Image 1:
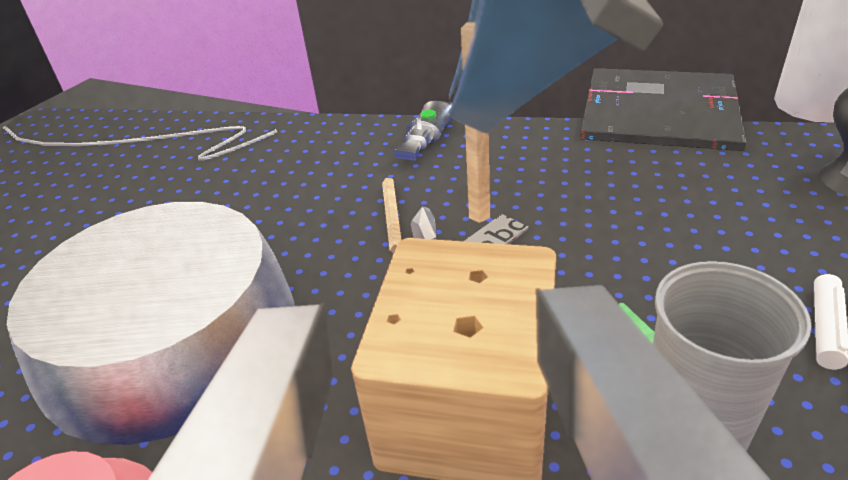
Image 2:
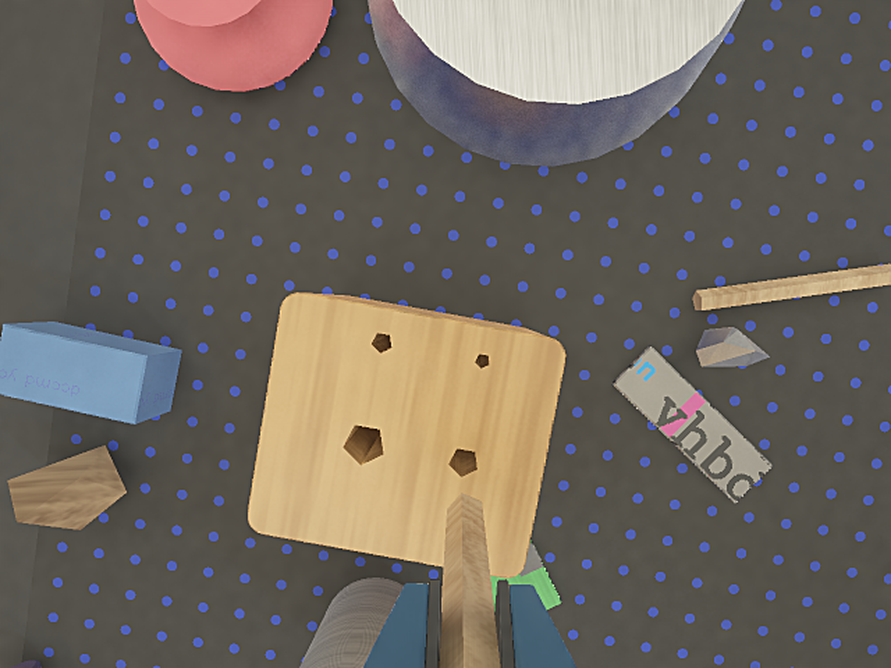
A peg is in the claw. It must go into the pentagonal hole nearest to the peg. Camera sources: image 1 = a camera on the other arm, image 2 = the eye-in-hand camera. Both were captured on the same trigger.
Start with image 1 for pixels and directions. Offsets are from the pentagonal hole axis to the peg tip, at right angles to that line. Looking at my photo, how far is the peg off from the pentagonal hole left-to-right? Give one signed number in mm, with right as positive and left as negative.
+1.3 mm
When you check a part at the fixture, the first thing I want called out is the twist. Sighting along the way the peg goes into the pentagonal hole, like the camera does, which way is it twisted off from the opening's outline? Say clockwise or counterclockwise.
clockwise
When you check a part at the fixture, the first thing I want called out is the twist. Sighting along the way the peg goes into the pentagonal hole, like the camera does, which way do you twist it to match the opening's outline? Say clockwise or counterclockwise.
counterclockwise
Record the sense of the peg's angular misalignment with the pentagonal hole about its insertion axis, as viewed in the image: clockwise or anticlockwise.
clockwise
